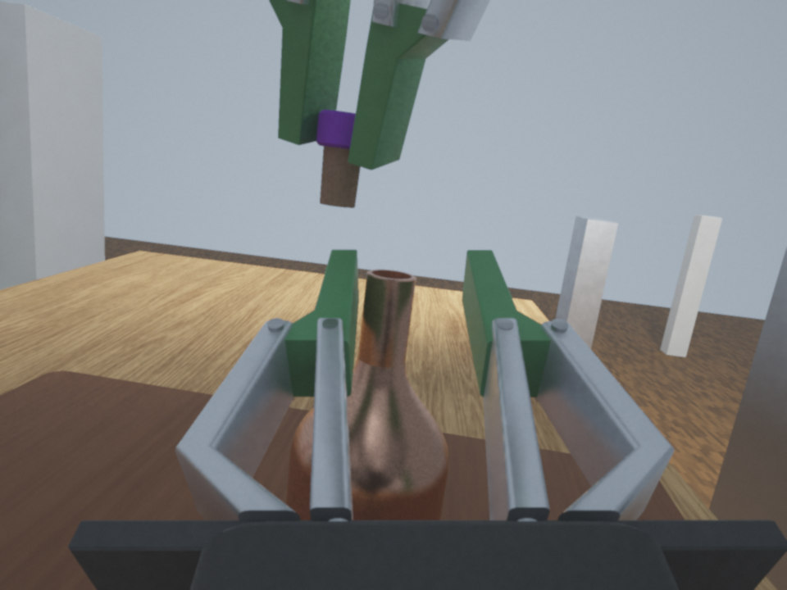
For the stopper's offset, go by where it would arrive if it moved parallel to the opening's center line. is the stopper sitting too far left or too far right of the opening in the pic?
too far left
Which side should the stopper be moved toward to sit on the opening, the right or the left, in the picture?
right
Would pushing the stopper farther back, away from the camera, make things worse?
Yes
